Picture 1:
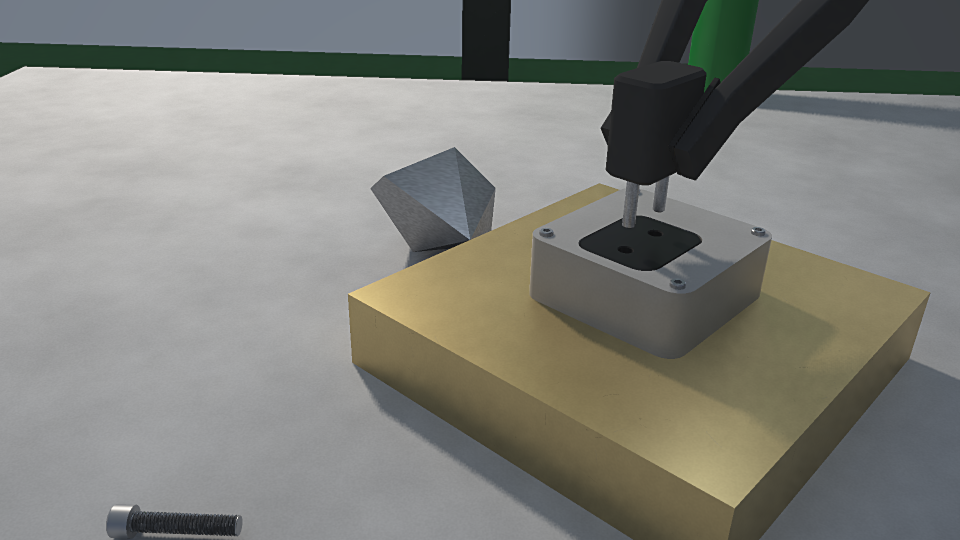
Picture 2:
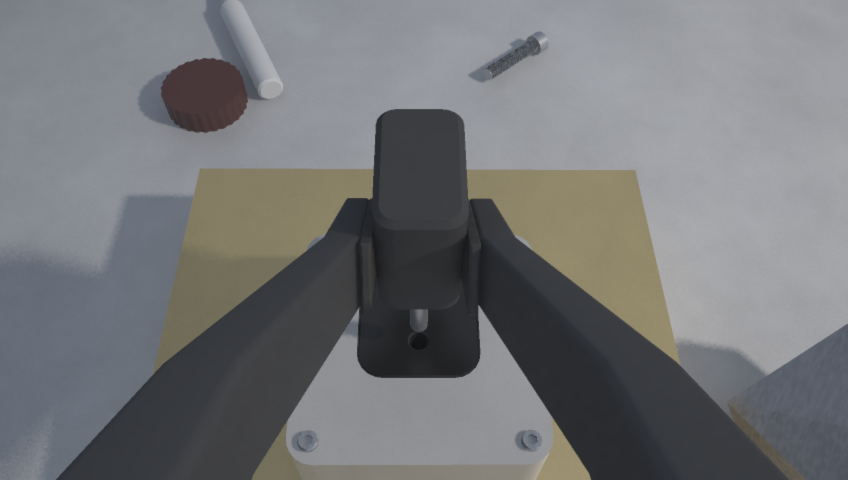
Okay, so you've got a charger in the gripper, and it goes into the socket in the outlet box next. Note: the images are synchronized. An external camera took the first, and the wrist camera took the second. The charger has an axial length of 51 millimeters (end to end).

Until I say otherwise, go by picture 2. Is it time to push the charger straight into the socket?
Yes. It's lined up and straight, so guide it straight in.
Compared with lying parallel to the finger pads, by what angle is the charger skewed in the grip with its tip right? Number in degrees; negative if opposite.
0
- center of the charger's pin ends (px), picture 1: (643, 218)
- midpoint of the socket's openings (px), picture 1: (640, 241)
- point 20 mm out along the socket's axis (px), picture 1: (647, 188)
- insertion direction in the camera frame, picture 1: [-0.03, 0.88, 0.47]
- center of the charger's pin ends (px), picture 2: (418, 292)
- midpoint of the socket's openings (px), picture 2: (418, 308)
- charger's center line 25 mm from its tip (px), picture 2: (419, 236)
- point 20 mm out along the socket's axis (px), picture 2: (419, 269)
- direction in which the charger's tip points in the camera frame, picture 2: [-0.02, 0.57, 0.82]
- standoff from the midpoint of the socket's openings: 8.8 mm
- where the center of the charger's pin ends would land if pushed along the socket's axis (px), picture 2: (418, 308)
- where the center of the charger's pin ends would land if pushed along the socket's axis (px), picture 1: (640, 241)
